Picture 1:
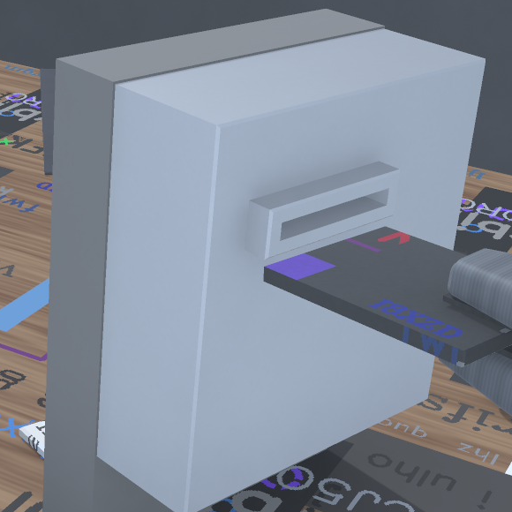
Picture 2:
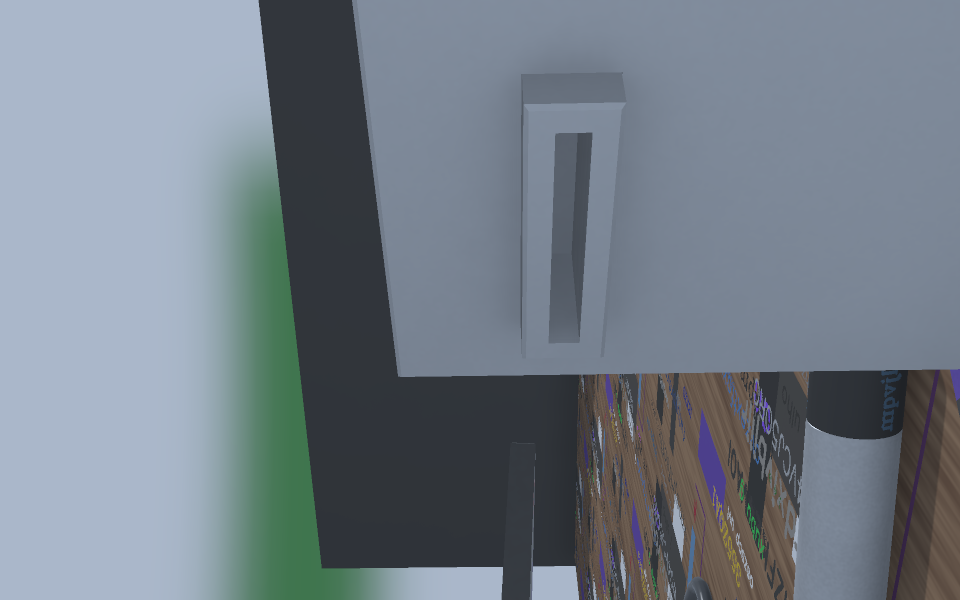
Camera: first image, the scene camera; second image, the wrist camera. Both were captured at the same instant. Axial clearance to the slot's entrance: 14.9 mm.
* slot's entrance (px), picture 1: (336, 213)
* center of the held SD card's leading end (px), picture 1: (325, 252)
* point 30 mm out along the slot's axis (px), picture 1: (500, 284)
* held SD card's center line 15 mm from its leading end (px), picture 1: (413, 286)
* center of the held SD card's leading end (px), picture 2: (522, 518)
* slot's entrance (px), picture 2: (568, 248)
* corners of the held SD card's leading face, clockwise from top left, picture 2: (510, 441), (535, 442), (532, 583), (511, 582)
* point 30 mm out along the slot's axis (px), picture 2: (593, 544)
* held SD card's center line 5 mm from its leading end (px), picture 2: (520, 567)
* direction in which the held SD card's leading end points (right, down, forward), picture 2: [0.07, -0.72, 0.69]
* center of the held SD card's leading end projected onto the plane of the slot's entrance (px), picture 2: (518, 394)
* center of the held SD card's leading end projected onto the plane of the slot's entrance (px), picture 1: (247, 216)
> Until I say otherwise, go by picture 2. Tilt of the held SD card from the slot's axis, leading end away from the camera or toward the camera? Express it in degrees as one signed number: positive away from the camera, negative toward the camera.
-1
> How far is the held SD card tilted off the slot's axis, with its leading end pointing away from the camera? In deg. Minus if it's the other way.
-1
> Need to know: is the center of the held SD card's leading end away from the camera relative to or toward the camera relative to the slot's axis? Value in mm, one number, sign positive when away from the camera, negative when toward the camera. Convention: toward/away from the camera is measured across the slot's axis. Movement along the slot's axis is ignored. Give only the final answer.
19.8
